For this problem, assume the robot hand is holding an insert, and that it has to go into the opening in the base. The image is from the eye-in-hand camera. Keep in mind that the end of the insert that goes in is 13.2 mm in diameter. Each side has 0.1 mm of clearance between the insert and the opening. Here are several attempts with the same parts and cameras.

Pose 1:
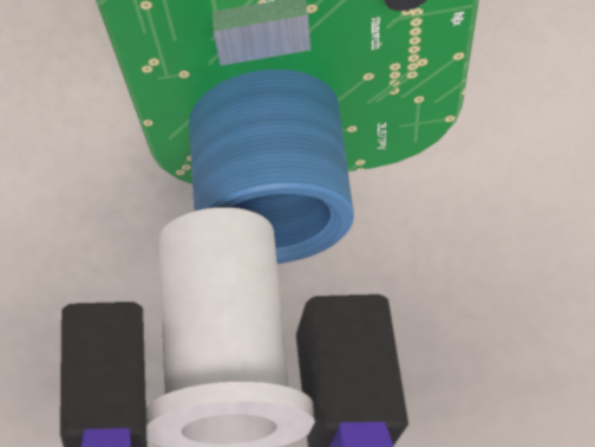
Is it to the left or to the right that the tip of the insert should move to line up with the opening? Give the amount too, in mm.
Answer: 7 mm right

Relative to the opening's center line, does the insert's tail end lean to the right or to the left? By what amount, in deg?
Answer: 0.0°

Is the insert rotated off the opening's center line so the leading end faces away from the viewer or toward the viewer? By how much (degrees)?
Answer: 0.1° away

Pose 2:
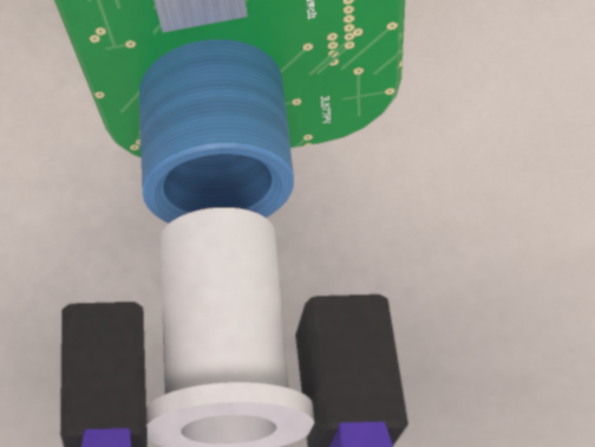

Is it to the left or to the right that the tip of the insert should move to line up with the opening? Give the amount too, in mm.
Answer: 0 mm

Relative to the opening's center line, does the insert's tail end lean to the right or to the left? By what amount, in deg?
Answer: 0.7° left

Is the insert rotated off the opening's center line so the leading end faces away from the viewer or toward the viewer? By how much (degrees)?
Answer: 2.4° toward

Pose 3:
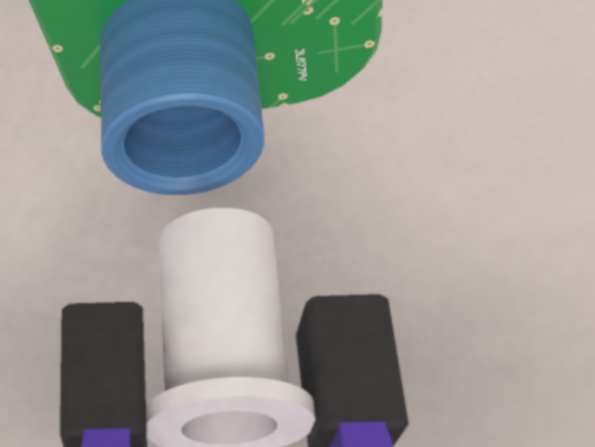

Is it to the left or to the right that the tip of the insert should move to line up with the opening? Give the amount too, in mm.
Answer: 3 mm left

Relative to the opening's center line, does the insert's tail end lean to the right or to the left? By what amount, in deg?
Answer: 0.1° left

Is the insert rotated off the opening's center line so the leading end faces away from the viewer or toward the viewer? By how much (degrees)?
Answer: 0.2° away

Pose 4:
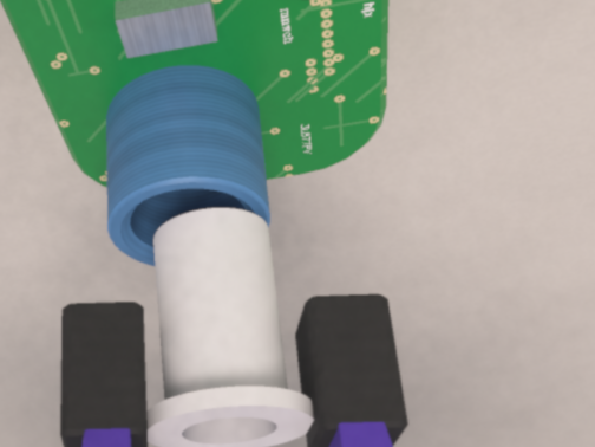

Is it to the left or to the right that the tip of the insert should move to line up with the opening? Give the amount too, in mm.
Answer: 2 mm left

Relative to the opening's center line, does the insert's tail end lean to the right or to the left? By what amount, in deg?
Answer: 1.3° right

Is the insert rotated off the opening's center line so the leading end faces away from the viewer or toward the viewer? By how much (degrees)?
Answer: 5.4° toward

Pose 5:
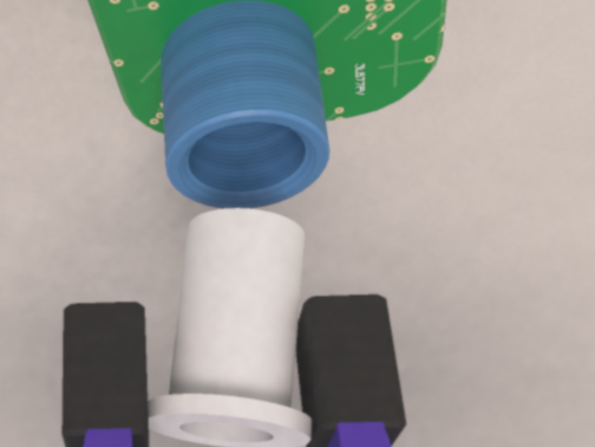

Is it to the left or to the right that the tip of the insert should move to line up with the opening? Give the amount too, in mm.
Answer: 1 mm right

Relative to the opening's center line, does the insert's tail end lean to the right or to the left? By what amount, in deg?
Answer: 9.8° left

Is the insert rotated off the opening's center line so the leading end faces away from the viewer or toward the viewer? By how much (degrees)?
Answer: 8.5° toward

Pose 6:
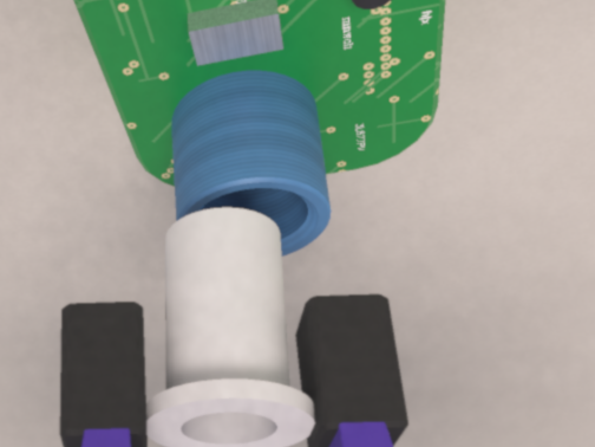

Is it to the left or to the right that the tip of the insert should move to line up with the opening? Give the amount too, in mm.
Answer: 4 mm right

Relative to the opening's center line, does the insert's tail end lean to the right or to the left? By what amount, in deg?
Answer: 2.1° left

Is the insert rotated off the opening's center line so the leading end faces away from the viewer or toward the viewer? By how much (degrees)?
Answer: 0.5° toward

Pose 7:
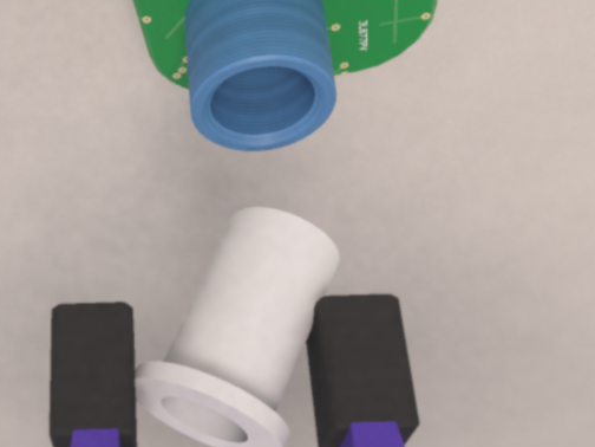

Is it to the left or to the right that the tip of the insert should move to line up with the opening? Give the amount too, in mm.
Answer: 1 mm left

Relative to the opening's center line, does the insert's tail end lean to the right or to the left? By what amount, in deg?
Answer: 26.5° left

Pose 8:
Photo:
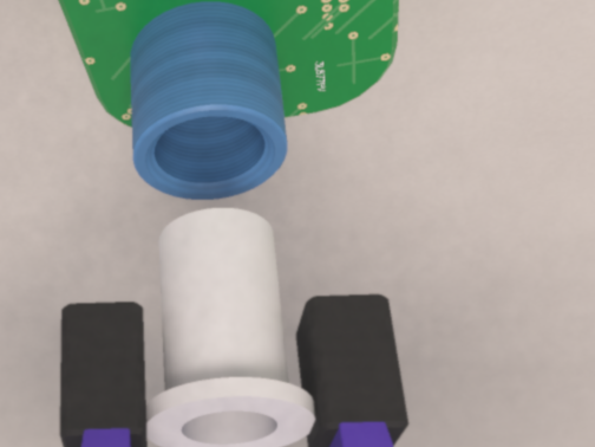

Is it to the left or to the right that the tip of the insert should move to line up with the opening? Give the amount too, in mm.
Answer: 0 mm

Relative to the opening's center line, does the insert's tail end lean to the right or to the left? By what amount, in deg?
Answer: 0.0°

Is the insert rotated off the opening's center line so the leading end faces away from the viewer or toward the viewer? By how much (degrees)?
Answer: 0.0°
